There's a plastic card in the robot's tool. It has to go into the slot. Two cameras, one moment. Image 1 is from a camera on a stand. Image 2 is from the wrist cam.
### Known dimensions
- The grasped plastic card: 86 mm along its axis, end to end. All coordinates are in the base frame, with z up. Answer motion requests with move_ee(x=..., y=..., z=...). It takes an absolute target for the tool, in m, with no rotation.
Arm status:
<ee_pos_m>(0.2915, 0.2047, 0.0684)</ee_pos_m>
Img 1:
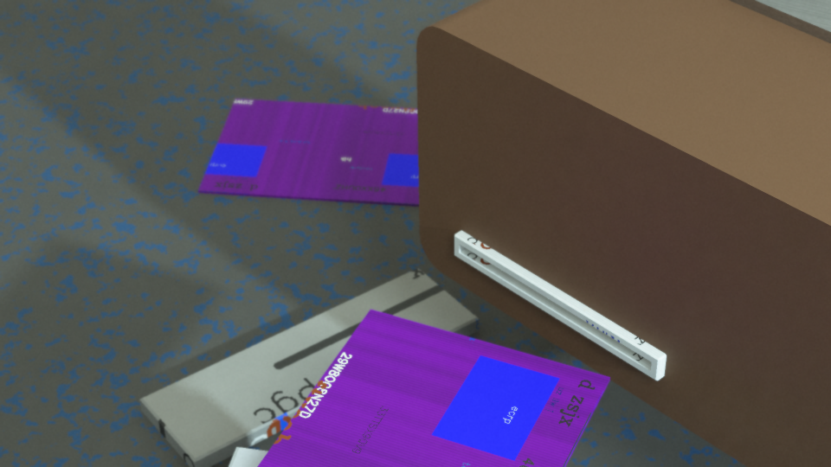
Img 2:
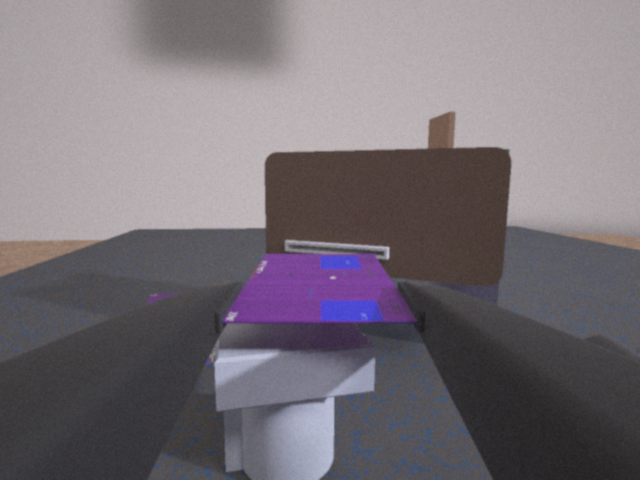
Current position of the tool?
(0.2915, 0.2047, 0.0684)
